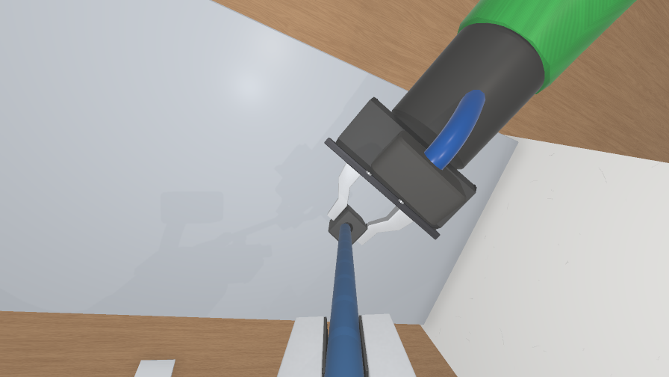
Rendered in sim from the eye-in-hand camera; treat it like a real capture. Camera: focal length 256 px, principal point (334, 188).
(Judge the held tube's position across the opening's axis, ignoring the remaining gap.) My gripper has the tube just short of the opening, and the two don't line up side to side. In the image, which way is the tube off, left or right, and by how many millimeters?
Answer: Left, 1.9 mm

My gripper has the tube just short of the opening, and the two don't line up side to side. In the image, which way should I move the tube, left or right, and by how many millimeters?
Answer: Right, 1.9 mm

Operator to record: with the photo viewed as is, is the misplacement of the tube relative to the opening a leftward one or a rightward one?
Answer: Leftward

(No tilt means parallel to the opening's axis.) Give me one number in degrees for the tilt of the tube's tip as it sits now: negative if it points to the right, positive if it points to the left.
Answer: -2.0°

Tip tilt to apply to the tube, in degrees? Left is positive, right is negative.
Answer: +2.0°
